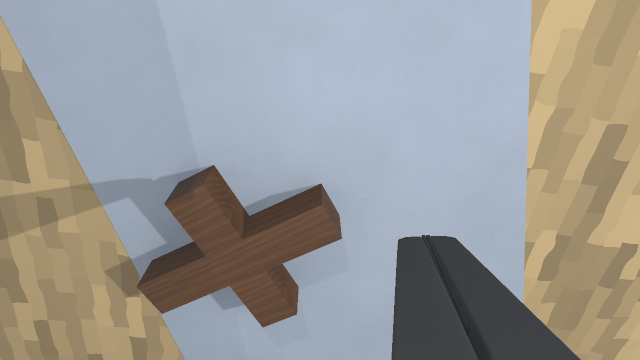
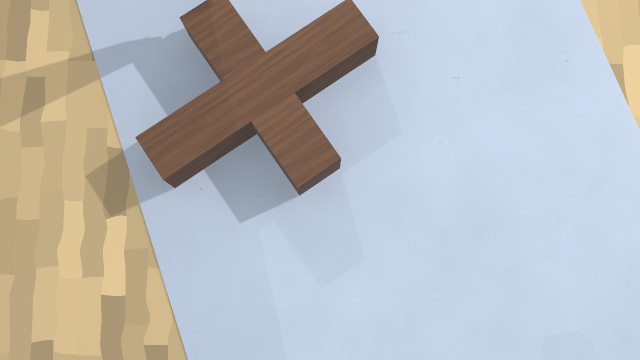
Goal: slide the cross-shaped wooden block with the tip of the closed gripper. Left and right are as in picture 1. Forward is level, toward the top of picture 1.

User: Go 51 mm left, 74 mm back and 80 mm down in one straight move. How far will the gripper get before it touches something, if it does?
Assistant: About 98 mm
